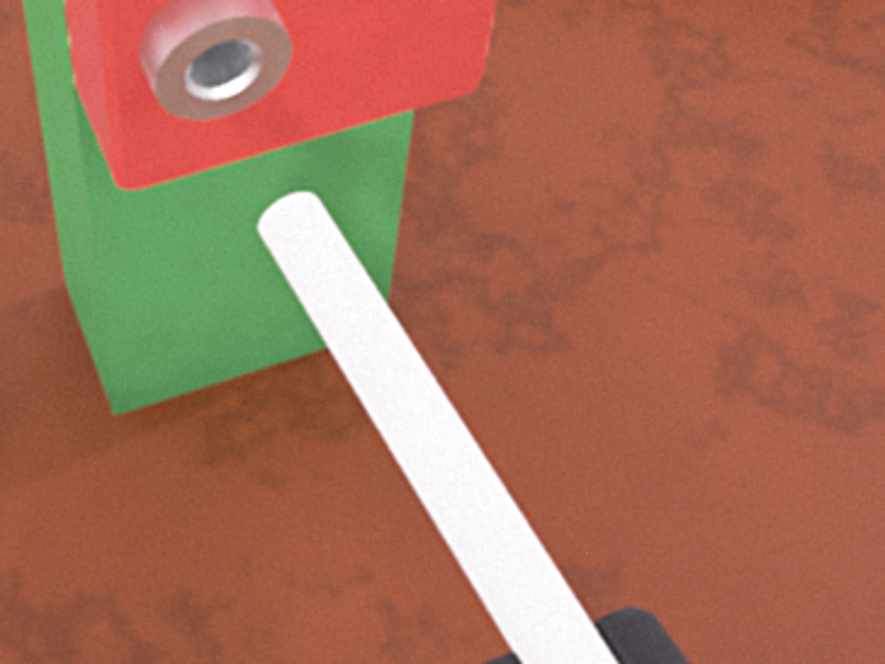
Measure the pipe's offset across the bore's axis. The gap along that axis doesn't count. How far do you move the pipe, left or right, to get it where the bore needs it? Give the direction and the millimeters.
0.8 mm right

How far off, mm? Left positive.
0.8 mm

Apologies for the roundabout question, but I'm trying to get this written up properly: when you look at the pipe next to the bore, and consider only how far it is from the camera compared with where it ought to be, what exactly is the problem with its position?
It's too far from the camera

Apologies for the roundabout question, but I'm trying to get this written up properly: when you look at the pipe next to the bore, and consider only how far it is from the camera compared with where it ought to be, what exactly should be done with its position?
Move it closer to the camera

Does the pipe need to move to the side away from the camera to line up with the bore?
No

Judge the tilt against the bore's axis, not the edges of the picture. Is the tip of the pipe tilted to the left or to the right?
The tip is tilted to the left.

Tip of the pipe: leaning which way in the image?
Left
